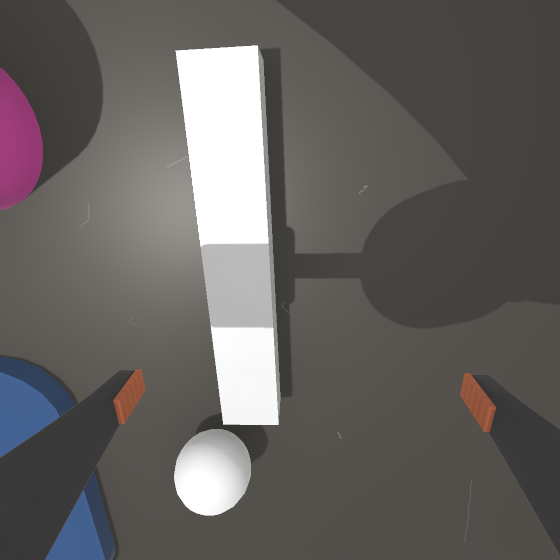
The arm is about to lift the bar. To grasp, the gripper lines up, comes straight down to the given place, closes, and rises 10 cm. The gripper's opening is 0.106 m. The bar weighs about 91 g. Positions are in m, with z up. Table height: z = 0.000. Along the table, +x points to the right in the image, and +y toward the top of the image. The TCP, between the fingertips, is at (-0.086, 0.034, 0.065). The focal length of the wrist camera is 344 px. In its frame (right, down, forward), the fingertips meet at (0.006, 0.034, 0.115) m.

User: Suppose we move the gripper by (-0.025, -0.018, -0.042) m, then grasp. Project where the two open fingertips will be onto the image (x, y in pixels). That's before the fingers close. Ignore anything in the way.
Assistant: (135, 354) and (359, 356)

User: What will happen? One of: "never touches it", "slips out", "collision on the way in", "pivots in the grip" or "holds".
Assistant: never touches it

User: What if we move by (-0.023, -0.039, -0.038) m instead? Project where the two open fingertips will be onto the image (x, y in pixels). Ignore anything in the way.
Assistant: (142, 394) and (361, 398)

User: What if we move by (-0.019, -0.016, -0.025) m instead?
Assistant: (129, 372) and (380, 376)
